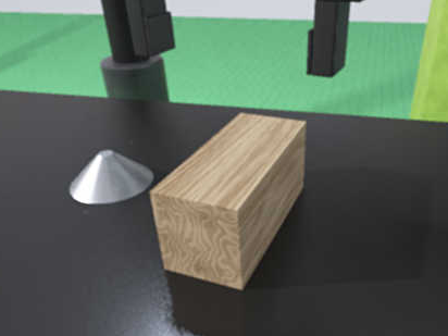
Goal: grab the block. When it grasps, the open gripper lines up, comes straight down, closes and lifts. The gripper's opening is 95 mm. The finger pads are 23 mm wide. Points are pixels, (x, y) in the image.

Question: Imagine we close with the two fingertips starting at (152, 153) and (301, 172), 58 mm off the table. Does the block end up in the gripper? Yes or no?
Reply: No
